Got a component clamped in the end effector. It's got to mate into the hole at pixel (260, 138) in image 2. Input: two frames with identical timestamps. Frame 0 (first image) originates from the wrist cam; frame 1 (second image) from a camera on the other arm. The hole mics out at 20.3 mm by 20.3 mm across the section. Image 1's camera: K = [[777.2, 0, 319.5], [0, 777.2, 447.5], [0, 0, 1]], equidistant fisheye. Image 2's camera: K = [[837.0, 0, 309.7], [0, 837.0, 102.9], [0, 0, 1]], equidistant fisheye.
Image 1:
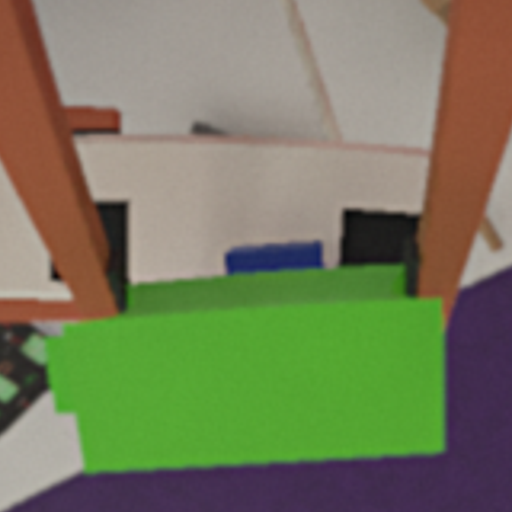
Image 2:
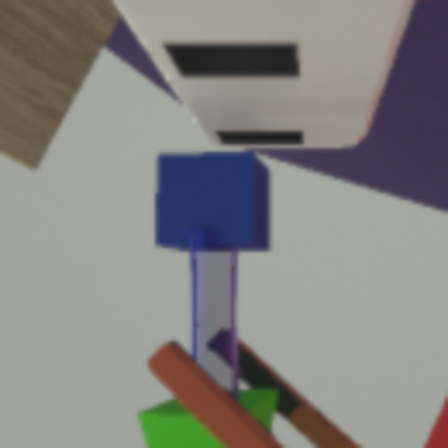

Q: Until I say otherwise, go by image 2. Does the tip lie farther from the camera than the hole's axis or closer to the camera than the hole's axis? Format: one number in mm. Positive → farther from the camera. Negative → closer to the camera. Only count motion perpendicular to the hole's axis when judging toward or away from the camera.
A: -22.7
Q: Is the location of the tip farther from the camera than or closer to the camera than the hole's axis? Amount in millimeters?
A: 22.7 mm closer
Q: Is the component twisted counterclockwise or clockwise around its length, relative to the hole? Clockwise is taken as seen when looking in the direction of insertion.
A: Counterclockwise
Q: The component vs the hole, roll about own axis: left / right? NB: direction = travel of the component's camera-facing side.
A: Left
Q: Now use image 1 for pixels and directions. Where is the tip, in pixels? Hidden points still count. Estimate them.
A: [280, 286]
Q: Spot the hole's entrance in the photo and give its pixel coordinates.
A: [381, 252]
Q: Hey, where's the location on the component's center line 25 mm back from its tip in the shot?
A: [275, 304]
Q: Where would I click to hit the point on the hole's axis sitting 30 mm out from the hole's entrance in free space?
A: [397, 269]
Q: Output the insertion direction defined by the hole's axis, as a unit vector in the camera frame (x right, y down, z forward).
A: [-0.02, -0.36, 0.93]
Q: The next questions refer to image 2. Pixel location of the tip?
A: [215, 159]
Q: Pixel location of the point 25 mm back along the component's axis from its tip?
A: [215, 278]
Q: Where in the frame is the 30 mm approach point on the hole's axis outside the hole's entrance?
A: [259, 263]
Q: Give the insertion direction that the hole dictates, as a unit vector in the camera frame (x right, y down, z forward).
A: [0.00, -0.98, 0.22]
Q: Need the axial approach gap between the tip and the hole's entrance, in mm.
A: 8.8
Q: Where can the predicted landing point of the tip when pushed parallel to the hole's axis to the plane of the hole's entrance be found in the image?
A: [216, 119]
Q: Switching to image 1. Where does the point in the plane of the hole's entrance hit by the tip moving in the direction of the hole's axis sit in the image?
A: [281, 280]
